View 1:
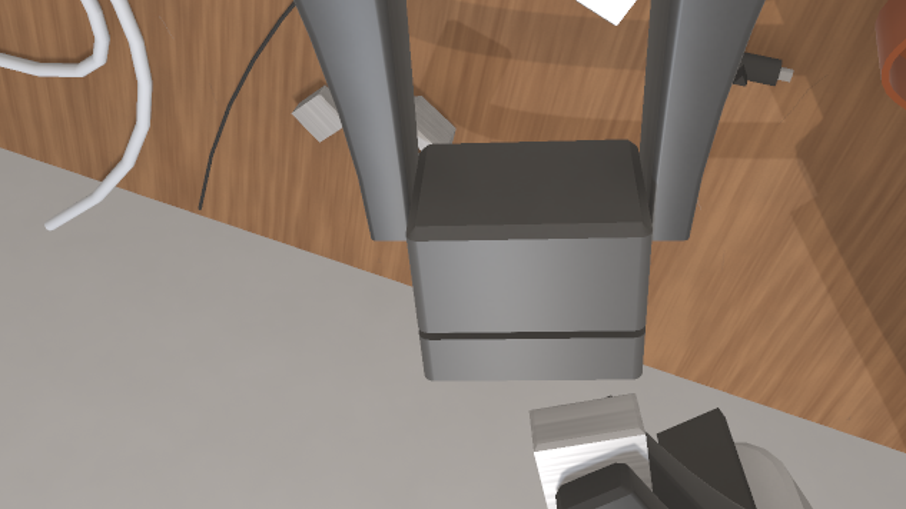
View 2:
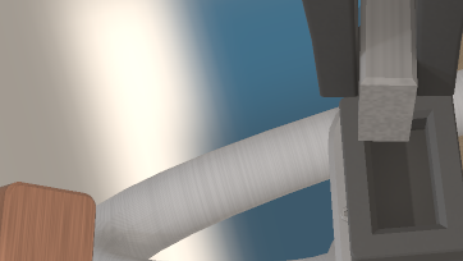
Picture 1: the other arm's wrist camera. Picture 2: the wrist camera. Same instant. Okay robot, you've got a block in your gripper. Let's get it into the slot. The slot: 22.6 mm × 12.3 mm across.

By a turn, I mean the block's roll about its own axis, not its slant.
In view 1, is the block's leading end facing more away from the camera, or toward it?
toward
